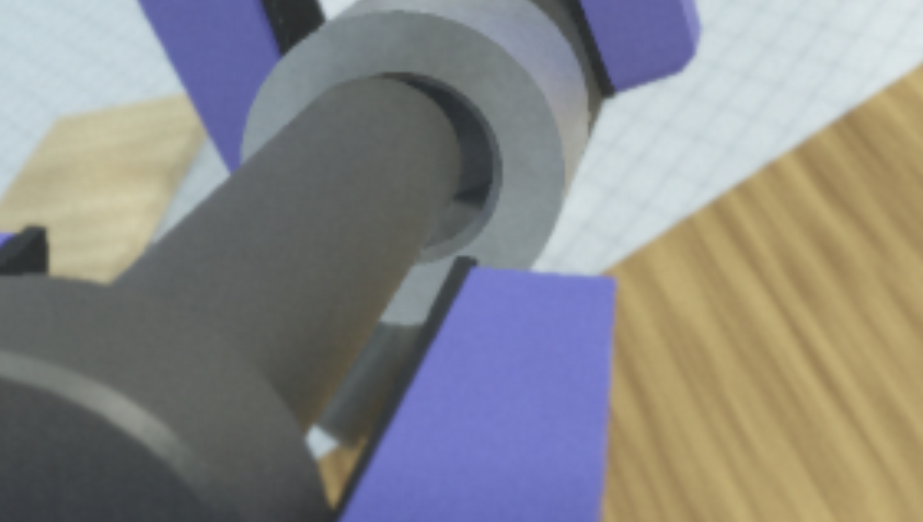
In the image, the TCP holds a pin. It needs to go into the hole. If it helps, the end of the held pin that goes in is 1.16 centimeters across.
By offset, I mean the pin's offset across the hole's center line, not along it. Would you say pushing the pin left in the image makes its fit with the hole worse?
Yes

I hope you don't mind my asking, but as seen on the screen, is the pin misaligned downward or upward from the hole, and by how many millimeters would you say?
Upward, 1 mm

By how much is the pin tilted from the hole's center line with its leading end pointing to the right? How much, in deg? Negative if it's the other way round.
0

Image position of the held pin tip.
[375, 161]

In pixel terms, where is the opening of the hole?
[402, 169]

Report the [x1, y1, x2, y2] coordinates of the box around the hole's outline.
[314, 84, 490, 254]

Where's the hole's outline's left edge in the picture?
[315, 168]

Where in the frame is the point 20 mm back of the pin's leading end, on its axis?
[254, 306]

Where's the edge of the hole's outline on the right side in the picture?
[490, 170]

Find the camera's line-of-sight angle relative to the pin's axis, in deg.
27

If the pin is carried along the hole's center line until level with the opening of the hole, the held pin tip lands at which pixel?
[377, 158]

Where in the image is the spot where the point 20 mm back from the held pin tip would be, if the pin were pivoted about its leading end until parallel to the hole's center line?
[254, 306]
